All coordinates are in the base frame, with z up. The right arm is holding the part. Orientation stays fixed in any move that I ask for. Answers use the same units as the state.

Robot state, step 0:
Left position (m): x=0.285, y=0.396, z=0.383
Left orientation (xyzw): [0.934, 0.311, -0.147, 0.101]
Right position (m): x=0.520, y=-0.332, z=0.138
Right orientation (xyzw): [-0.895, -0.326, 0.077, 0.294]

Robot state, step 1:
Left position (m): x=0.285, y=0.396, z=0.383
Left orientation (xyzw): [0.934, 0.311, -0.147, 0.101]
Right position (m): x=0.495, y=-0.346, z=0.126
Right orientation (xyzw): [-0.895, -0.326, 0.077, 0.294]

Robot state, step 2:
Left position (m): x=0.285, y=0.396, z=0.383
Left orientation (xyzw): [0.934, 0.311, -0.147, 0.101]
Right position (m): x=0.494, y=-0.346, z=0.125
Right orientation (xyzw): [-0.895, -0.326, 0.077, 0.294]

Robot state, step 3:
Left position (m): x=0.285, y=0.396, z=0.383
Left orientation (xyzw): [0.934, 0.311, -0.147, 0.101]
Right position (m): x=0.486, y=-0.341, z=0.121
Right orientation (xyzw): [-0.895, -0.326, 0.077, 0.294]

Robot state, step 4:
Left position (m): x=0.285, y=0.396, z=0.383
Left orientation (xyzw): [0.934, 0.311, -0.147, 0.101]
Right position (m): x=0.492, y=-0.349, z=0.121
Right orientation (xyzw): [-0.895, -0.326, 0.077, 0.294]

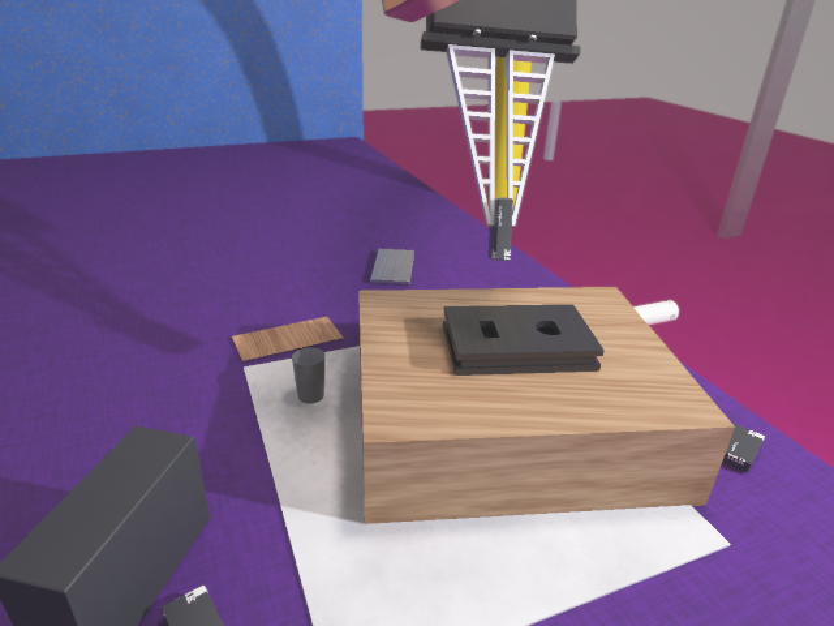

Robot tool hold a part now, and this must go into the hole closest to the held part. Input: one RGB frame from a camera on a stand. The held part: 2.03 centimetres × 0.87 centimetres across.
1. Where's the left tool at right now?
x=0.285, y=0.396, z=0.383
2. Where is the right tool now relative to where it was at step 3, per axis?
x=0.006, y=-0.008, z=0.000
